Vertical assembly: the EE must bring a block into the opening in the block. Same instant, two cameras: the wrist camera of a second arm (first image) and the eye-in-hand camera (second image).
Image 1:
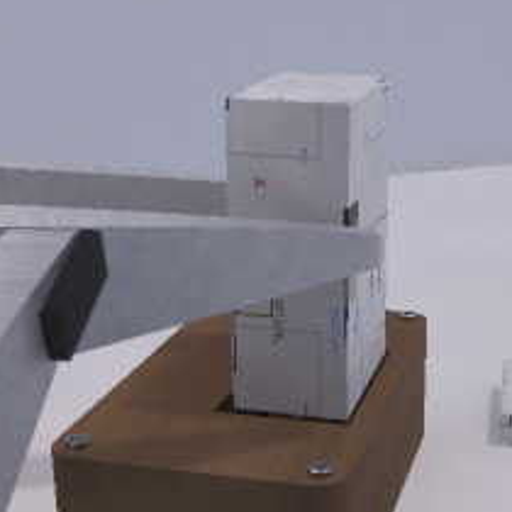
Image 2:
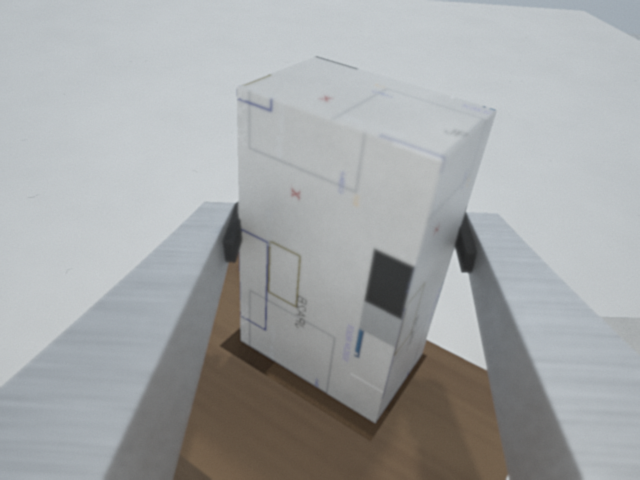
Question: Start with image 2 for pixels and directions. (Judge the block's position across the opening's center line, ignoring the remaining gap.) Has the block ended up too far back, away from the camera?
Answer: Yes
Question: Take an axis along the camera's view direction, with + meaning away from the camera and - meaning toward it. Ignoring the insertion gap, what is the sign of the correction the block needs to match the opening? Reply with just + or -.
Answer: -
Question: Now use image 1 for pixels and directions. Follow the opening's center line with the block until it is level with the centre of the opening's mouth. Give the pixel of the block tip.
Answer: (313, 382)
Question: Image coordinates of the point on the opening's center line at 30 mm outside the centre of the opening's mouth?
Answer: (307, 258)
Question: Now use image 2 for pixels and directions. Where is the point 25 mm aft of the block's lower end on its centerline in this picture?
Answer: (342, 276)
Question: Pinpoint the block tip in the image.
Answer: (331, 347)
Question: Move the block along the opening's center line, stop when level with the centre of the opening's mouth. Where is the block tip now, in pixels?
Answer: (331, 348)
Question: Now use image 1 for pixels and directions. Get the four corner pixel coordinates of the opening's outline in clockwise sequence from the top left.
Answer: (273, 341), (390, 351), (349, 425), (213, 411)
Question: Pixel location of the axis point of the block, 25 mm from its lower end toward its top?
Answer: (313, 279)
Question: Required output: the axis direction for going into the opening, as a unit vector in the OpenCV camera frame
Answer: [-0.01, 0.94, 0.33]
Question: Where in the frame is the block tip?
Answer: (313, 379)
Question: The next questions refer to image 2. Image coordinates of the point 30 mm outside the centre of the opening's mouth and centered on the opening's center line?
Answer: (334, 263)
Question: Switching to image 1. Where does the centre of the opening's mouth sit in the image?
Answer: (307, 379)
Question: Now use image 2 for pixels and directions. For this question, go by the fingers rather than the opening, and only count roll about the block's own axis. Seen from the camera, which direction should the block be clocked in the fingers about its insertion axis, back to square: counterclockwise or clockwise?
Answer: counterclockwise
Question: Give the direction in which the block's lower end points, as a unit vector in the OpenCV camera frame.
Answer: [-0.08, 0.79, 0.60]
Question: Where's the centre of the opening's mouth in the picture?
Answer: (324, 350)
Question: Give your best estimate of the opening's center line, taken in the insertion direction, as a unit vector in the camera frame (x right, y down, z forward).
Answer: [-0.07, 0.79, 0.60]
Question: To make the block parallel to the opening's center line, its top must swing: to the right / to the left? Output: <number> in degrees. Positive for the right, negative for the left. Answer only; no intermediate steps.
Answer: -0.4
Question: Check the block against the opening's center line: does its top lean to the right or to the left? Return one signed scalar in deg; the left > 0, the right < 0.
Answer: -0.4
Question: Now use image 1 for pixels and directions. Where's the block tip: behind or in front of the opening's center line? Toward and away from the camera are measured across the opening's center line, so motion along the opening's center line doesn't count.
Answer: In front
